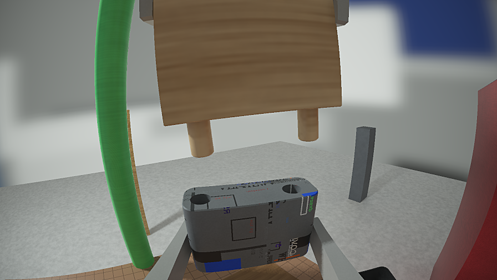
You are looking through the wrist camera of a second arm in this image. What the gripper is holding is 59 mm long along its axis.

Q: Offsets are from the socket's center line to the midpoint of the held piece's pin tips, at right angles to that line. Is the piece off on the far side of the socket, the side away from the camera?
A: No
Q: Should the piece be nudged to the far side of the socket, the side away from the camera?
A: Yes
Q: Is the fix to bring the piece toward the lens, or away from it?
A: Away from the lens, 5.7 mm.
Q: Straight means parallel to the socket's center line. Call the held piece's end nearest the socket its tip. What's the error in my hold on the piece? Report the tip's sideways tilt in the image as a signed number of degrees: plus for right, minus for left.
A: 4°
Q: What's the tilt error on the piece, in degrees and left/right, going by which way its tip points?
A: 4° right
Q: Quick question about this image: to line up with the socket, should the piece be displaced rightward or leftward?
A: It should be displaced leftward.
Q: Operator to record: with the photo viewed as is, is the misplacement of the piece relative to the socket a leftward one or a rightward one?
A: Rightward
